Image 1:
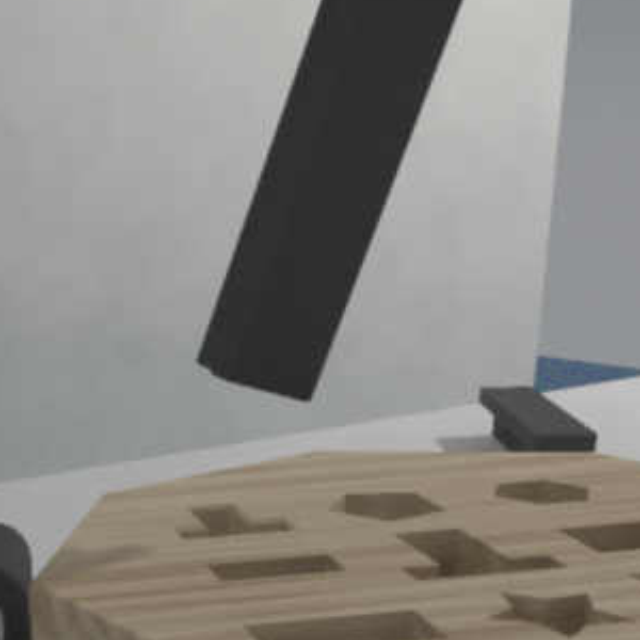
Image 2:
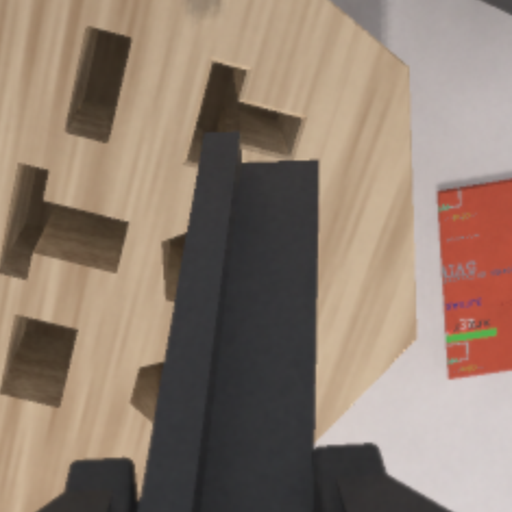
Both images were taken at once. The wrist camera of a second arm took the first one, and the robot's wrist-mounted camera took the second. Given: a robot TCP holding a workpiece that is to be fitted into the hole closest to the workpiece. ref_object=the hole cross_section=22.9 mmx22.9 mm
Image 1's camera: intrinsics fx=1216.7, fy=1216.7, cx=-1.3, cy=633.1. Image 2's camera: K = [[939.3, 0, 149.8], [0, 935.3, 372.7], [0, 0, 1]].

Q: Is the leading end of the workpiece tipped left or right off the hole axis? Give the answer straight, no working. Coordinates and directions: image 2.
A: right
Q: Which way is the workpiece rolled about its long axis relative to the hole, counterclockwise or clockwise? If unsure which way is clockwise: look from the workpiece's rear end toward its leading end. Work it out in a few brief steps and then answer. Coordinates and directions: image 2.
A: Across its leading end, its midline runs from (212, 178) to (316, 175)
Matched to the hole, that would run from (213, 164) to (313, 190)
So it's rolled about 19° counterclockwise
So: counterclockwise
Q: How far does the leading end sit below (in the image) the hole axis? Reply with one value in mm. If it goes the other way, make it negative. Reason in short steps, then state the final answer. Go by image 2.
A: Leading end at (263, 177), hole at (248, 125)
Gap along the axis ≈ 29.0 mm
Pushed straight in, it lands at (255, 144)
Its miss has a component of 18.9 px down in the image
Scale that way ≈ 4.42 px/mm
Offset = 18.9 / 4.42 = 4.3 mm
So: 4.3
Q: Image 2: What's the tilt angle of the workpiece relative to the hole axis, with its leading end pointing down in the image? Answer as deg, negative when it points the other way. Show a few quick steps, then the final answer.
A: Leading end at (263, 177)
50 mm back along its center line: (248, 349)
If it were straight, that would be at (283, 261)
The difference has a component of 96.4 px down in the image
At about 5.83 px/mm, that's 96.4 / 5.83 = 16.5 mm
Its rear end leans asin(16.5 / 50) = 19° that way, so its leading end points up in the image
So: -19
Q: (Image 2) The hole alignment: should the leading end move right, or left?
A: left
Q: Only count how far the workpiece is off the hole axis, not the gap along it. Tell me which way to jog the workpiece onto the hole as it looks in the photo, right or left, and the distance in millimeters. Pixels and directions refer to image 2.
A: Left, 2.0 millimeters
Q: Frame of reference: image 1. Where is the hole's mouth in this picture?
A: (224, 519)
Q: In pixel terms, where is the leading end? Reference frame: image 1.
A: (238, 380)
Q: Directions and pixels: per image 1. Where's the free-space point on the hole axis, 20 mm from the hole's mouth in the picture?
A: (225, 427)
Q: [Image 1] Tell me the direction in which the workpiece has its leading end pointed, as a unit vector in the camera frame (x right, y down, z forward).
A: [-0.29, 0.91, 0.31]
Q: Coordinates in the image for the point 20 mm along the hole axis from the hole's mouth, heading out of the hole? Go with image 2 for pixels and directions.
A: (252, 145)
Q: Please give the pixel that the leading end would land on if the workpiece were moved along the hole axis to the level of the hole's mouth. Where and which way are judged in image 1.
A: (237, 514)
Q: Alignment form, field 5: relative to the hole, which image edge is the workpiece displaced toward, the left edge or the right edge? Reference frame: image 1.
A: Right edge
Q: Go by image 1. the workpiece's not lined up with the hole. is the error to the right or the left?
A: to the right
